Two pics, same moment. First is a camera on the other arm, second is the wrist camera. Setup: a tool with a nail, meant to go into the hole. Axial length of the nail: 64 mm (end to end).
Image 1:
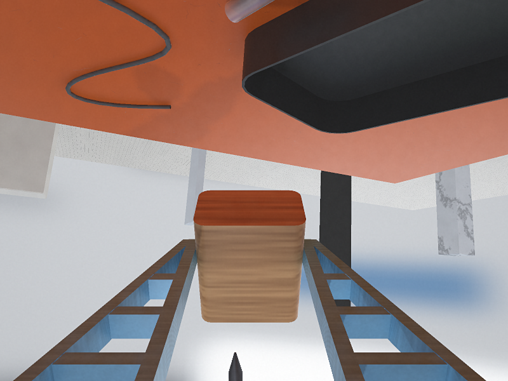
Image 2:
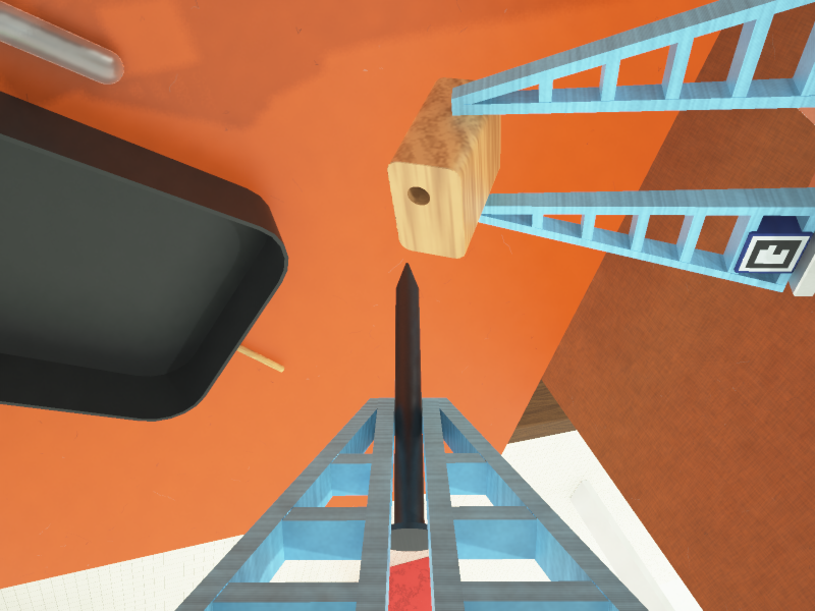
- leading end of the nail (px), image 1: (235,352)
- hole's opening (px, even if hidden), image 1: (233,296)
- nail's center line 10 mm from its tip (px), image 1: (235,377)
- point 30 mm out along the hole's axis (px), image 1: (235,353)
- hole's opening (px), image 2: (418,196)
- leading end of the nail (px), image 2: (407,263)
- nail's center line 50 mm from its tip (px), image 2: (408,462)
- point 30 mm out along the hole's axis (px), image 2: (376,280)
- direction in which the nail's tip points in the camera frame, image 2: [0.00, -0.77, 0.63]
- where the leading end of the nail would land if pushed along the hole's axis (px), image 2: (437,199)
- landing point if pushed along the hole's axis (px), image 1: (233,307)

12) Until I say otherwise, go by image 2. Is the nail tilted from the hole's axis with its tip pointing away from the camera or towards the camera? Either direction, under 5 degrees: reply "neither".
away

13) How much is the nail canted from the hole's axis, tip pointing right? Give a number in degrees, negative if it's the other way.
-19

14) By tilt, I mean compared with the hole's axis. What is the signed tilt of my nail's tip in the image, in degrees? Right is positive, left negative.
-19°

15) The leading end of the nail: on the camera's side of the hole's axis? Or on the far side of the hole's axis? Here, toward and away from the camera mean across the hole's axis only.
camera's side

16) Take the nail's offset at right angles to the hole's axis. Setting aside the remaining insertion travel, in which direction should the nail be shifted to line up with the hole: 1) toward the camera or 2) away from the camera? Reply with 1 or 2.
2

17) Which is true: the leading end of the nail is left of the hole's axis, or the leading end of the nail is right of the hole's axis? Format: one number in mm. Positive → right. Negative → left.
+4.7

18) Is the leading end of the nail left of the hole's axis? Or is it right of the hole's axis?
right
